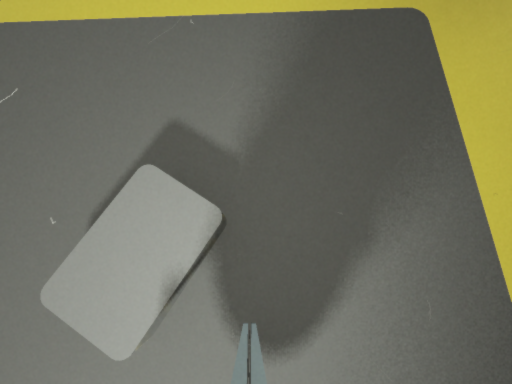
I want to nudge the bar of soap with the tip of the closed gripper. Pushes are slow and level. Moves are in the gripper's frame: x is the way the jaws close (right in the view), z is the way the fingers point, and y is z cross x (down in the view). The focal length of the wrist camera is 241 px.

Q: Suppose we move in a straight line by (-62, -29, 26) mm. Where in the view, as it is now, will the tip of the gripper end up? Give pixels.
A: (139, 249)

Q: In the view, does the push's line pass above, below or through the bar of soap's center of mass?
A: Through it

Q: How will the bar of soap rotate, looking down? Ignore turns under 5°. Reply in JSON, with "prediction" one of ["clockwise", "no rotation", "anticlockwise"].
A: {"prediction": "no rotation"}

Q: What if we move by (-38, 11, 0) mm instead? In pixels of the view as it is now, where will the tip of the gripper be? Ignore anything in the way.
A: (178, 338)
